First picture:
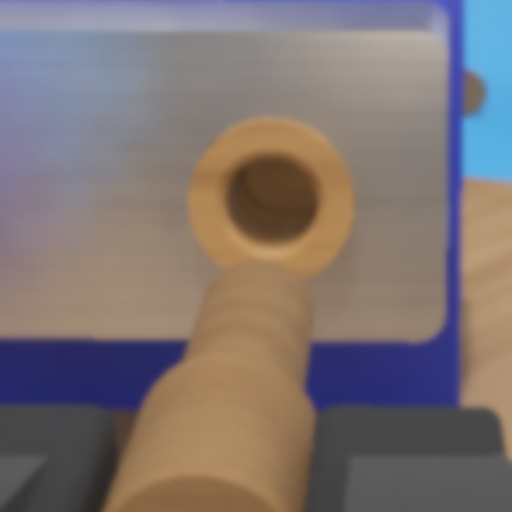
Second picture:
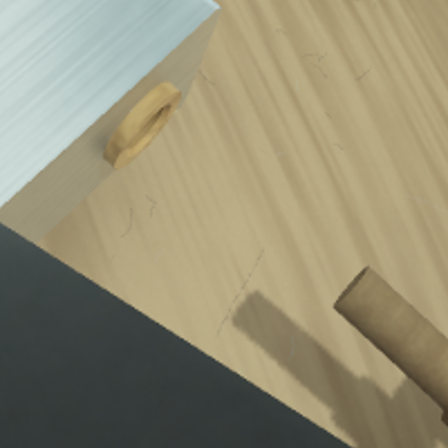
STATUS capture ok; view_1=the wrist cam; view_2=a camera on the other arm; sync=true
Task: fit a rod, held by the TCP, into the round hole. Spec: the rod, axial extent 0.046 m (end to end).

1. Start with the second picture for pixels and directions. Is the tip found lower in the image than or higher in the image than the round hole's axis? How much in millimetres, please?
Higher, 2.9 mm
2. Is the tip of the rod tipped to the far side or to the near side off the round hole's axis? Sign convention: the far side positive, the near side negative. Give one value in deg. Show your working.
Tip at [350, 286]
20 mm back along its center line: [438, 367]
If it were straight, that would be at [438, 369]
The difference has a component of 1.1 px to the far side
At about 1.05 px/mm, that's 1.1 / 1.05 = 1.0 mm
Its tail end leans asin(1.0 / 20) = 3° that way, so its tip points to the near side
Answer: -3
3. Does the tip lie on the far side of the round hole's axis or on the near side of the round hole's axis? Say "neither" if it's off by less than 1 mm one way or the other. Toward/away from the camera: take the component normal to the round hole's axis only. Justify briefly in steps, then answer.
The second picture: tip at [350, 286], round hole at [148, 130]
The first picture: tip at [258, 313], round hole at [270, 204]
Let g be the gap along the axis, d the offset away from the second picture's camera, and s the offset downward in the second picture
s ≈ -2.9 mm
In the second picture it looks 41.5 mm out along the axis: 0.98 g + 0.2 d = 41.5
In the first picture it looks 2.8 mm across the axis (right is positive): 0.82 d - 0.57 s = 2.8
Solving: g = 42.1 mm, d = 1.4 mm
Answer: Far side
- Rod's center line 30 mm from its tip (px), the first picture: [224, 457]
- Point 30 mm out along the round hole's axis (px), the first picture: [236, 277]
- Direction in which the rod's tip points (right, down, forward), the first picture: [0.01, -0.37, 0.93]
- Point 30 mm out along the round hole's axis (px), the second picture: [284, 250]
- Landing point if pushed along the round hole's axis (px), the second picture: [160, 118]
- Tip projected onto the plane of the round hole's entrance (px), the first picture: [302, 203]
